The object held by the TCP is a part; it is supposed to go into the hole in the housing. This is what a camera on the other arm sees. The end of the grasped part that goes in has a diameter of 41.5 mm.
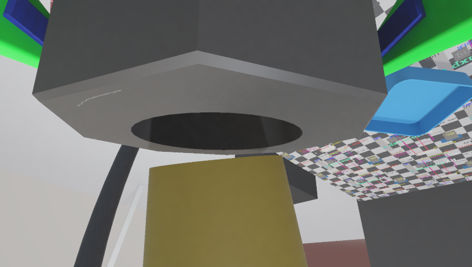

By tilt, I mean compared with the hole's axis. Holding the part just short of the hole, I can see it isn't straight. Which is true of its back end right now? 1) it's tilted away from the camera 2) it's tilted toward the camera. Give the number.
1
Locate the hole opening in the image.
(219, 137)
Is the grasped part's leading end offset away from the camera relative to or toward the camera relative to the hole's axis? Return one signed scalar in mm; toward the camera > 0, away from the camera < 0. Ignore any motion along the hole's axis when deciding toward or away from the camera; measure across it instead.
-3.7
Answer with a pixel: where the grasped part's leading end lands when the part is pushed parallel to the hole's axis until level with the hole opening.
(218, 140)
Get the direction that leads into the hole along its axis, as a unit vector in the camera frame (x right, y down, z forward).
[0.00, -0.97, 0.23]
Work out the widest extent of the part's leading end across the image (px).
133 px
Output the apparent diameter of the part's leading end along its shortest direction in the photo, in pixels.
5 px
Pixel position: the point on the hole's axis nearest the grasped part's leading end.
(218, 161)
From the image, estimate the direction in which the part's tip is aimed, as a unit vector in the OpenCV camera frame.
[-0.10, -0.98, 0.16]
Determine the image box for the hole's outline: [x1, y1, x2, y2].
[131, 112, 301, 149]
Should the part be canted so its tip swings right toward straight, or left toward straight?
Right
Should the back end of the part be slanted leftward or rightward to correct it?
It should be slanted leftward.
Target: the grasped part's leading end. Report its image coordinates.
(217, 162)
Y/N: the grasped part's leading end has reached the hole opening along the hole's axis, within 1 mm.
no
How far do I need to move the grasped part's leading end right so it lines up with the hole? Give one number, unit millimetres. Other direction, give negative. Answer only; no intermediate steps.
+0.3
